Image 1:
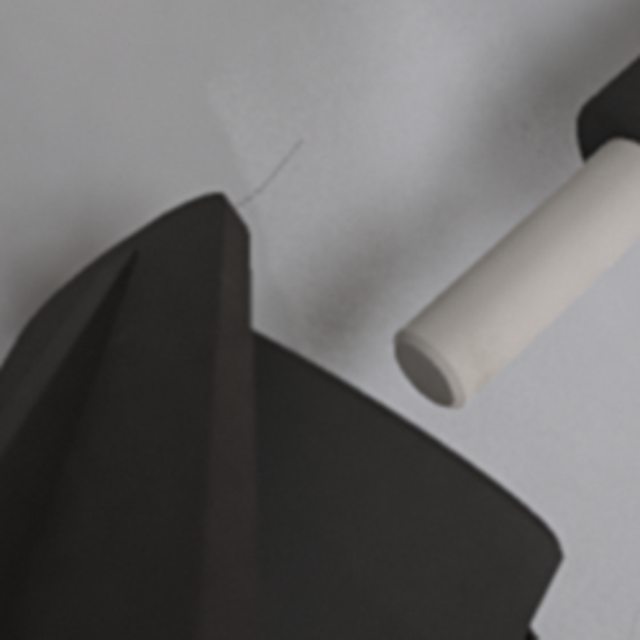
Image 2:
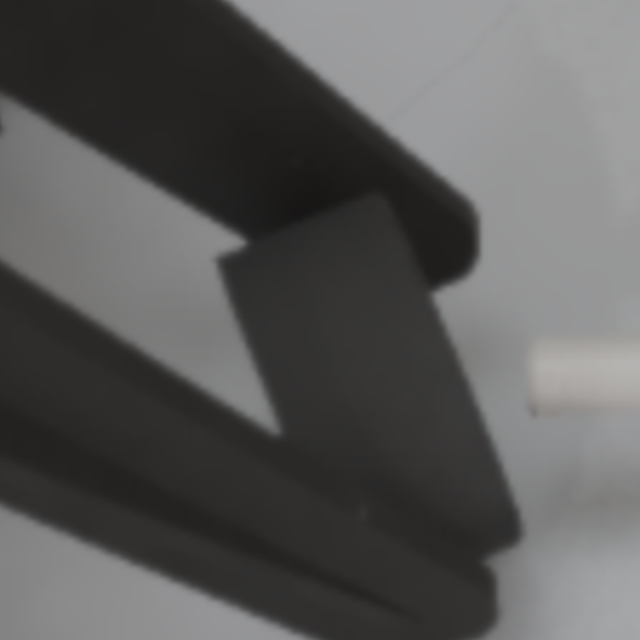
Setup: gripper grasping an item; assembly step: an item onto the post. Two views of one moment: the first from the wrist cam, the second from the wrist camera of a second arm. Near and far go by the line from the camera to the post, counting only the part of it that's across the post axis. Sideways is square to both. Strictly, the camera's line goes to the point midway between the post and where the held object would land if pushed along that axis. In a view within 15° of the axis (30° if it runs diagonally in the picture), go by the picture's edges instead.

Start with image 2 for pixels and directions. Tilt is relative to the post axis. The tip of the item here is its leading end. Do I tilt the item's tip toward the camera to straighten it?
Yes.

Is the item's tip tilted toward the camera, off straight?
No.

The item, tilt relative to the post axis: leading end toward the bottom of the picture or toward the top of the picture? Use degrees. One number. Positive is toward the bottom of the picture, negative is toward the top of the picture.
-20

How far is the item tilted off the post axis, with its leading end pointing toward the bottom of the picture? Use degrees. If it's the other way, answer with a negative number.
-20

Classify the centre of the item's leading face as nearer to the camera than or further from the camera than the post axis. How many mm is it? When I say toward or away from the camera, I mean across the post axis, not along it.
further, 0.8 mm

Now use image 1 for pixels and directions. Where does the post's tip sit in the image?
(423, 374)

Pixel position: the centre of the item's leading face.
(345, 418)

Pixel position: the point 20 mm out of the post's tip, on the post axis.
(239, 546)

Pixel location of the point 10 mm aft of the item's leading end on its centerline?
(278, 536)

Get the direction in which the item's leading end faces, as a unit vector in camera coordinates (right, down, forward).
[0.52, -0.80, 0.30]

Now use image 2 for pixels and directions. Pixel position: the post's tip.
(528, 377)

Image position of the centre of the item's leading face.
(452, 365)

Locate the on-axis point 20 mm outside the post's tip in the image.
(327, 385)

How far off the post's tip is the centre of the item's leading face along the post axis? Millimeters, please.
7.6 mm

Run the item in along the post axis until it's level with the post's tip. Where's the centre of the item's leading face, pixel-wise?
(528, 363)

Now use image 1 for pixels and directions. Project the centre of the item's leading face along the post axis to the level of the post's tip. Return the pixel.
(412, 357)

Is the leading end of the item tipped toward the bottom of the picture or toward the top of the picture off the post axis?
up
